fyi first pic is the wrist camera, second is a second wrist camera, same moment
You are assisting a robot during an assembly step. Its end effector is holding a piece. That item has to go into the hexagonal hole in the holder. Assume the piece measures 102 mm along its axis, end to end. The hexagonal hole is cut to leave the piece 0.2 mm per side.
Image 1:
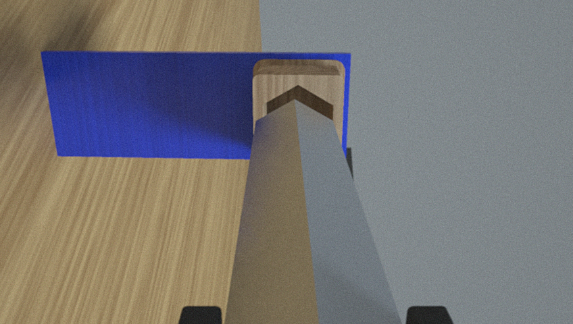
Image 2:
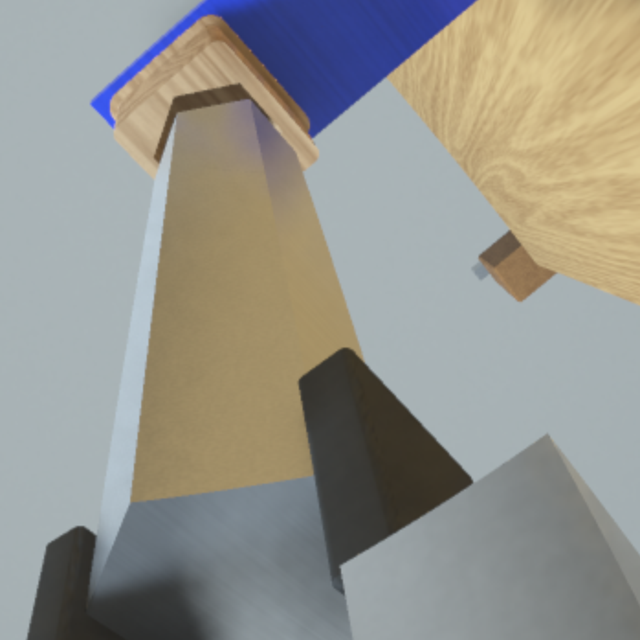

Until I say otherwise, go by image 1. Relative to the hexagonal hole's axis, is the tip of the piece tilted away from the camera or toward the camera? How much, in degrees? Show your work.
Tip at (294,141)
50 mm back along its center line: (300,218)
If it were straight, that would be at (289,210)
The difference has a component of 8.0 px away from the camera
At about 4.1 px/mm, that's 8.0 / 4.1 = 2.0 mm
Its back end leans asin(2.0 / 50) = 2° that way, so its tip points toward the camera
Answer: 2 degrees toward
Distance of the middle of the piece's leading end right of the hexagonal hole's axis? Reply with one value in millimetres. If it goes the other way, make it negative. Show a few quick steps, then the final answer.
Tip at (294,141), hexagonal hole at (297,124)
Gap along the axis ≈ 17.1 mm
Pushed straight in, it lands at (295,127)
Its miss has a component of 2.4 px left
Scale that way ≈ 2.85 px/mm
Offset = 2.4 / 2.85 = 0.8 mm
Answer: -0.8
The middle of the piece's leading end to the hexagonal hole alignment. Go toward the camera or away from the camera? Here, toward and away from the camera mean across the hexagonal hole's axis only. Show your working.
Image 1: tip at (294,141), hexagonal hole at (297,124)
Image 2: tip at (225,165), hexagonal hole at (217,144)
Let g be the gap along the axis, d the offset away from image 1's camera, and s the offset to the right in image 1
s ≈ -0.9 mm
In image 1 it looks 5.4 mm out along the axis: 0.27 g + 0.96 d + 0.01 s = 5.4
In image 2 it looks 4.2 mm out along the axis: 0.31 g - 0.86 d + 0.4 s = 4.2
Solving: g = 17.0 mm, d = 0.8 mm
Answer: Toward
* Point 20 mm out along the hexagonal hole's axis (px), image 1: (296,141)
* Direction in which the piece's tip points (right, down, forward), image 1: [0.00, -0.37, 0.93]
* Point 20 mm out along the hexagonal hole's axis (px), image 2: (226,176)
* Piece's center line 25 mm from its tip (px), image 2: (228,215)
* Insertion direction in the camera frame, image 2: [-0.06, -0.37, 0.93]
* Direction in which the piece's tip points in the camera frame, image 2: [0.00, -0.37, 0.93]
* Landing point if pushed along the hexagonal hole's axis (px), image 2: (218,138)
